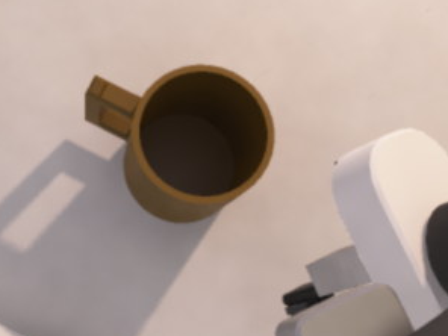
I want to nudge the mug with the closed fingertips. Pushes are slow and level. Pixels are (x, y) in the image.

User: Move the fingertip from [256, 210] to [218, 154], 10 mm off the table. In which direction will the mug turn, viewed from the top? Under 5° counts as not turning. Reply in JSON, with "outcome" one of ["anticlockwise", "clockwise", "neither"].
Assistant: {"outcome": "anticlockwise"}

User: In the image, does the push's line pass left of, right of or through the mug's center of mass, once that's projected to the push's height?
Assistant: Right of it

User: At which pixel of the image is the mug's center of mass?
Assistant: [179, 147]

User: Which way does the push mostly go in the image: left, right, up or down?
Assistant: up
